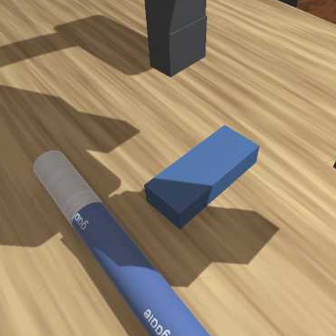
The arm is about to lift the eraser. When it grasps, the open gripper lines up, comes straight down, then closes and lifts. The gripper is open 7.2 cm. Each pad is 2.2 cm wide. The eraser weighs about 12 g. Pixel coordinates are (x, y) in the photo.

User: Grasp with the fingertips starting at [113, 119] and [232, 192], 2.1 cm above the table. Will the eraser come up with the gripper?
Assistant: No
